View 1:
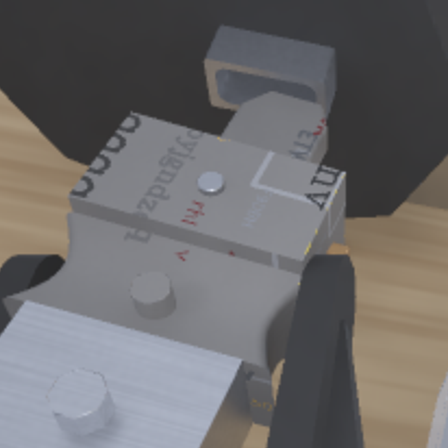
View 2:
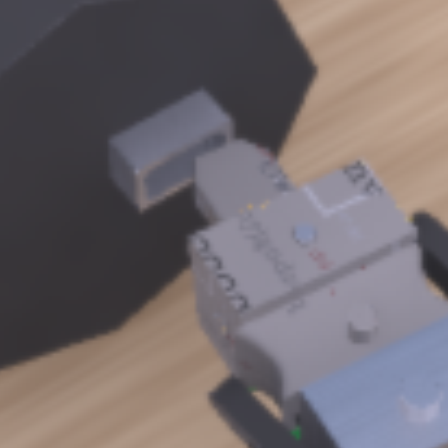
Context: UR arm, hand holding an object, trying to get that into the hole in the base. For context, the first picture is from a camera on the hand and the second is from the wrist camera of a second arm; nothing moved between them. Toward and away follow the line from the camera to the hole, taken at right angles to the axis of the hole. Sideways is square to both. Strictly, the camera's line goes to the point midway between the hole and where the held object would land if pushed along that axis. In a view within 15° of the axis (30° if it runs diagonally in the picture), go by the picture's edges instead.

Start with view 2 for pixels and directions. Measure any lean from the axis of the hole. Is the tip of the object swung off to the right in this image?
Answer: Yes.

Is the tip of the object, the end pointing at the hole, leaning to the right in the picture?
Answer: Yes

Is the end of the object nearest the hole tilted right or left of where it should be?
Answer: right

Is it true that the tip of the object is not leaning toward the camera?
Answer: Yes

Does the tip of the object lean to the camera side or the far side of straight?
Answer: It leans to the far side, by 6°.

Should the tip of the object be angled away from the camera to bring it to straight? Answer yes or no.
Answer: no

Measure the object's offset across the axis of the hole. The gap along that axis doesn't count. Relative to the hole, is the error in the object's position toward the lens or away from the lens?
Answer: Away from the lens

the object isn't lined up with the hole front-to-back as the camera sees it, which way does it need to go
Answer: forward, toward the camera

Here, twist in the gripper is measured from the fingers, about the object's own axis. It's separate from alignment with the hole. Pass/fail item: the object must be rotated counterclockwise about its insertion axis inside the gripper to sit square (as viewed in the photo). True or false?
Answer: True

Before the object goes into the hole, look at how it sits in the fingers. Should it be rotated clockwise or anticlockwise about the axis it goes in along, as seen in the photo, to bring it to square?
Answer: It should be rotated anticlockwise.

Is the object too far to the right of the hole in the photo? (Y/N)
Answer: Y
